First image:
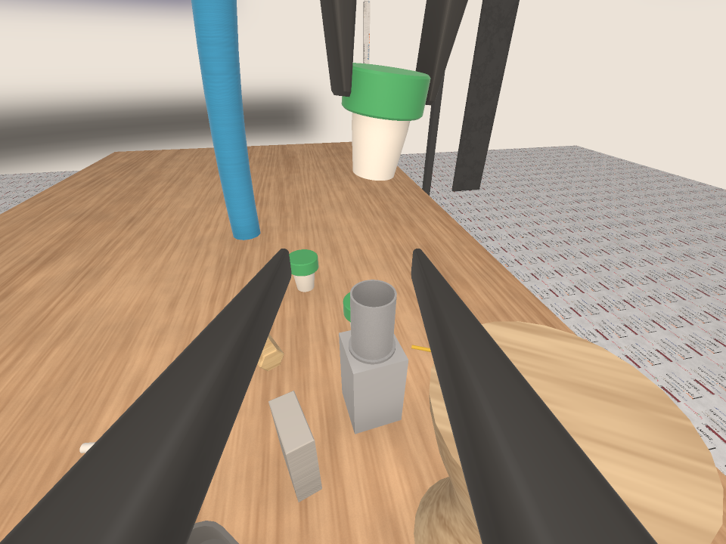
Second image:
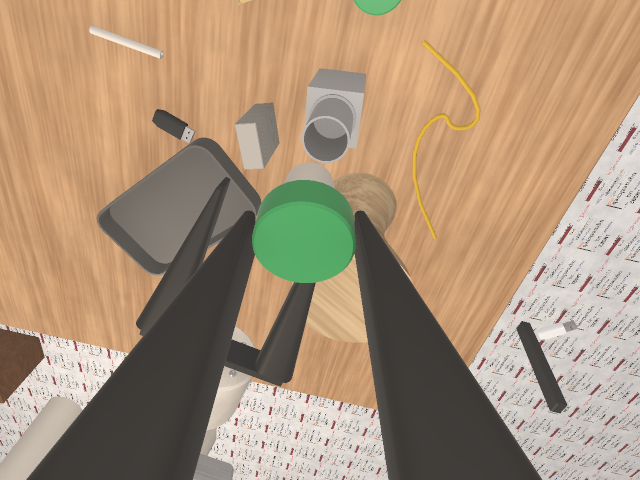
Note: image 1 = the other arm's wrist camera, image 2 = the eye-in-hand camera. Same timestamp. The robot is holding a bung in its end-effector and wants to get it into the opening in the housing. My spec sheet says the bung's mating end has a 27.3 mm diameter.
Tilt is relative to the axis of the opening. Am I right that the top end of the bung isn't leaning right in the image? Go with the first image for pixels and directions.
No

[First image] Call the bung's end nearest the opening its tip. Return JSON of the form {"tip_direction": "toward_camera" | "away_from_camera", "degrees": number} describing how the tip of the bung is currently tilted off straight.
{"tip_direction": "away_from_camera", "degrees": 3}

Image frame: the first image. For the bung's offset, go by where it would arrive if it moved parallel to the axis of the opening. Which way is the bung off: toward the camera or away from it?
Away from the camera, 4.8 mm.

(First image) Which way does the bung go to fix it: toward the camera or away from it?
Toward the camera, 4.8 mm.

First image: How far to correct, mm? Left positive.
-1.5 mm

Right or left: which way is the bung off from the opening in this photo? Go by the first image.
It's off to the left.
